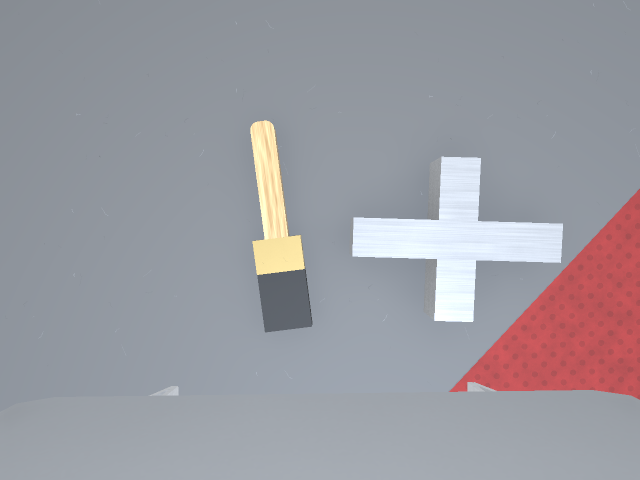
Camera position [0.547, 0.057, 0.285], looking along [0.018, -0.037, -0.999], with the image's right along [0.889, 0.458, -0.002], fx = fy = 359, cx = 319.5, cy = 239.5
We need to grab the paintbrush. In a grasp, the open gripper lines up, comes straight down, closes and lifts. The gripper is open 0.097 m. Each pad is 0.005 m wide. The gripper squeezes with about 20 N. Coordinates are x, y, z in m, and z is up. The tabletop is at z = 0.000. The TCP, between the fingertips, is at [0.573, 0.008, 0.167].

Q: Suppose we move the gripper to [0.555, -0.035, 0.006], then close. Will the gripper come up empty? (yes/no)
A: yes

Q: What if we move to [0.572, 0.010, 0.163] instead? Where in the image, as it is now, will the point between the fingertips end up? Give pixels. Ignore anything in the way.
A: [322, 378]

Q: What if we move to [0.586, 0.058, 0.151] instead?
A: [415, 270]
